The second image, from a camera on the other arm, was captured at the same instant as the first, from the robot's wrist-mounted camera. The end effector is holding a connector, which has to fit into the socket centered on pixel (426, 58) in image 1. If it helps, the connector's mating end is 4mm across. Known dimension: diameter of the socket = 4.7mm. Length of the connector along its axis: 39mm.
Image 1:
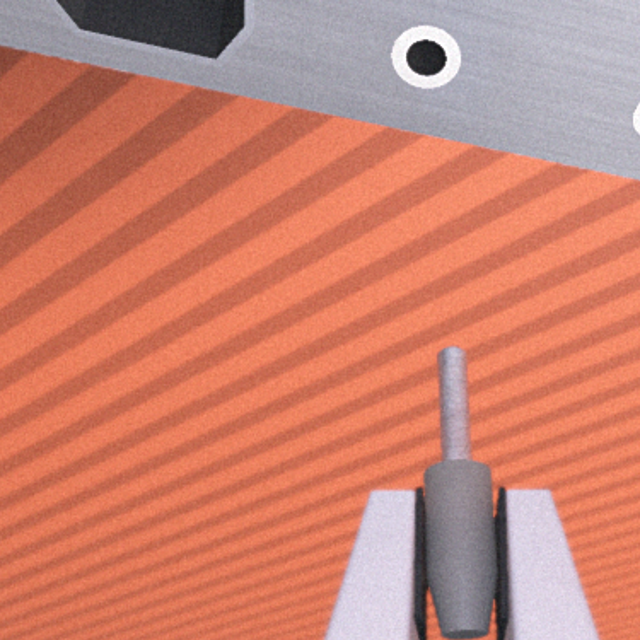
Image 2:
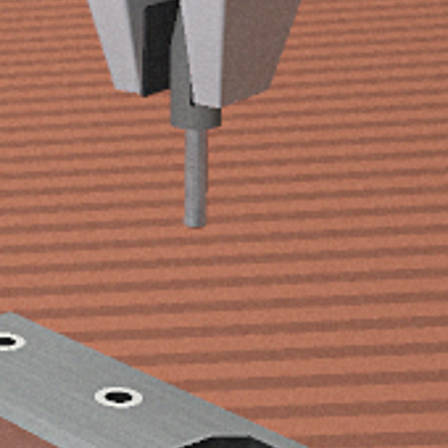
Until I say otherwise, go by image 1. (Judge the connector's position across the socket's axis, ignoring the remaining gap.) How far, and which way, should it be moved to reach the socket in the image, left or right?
3 mm left
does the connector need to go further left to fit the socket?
yes
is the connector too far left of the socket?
no
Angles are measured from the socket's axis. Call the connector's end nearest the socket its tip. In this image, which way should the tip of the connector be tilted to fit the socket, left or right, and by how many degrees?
Right, 2 degrees
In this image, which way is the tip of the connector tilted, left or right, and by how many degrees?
Left, 2 degrees
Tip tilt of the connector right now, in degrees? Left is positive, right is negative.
+2°
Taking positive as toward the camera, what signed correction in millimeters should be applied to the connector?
+27 mm
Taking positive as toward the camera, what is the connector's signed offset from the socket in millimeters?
-27 mm
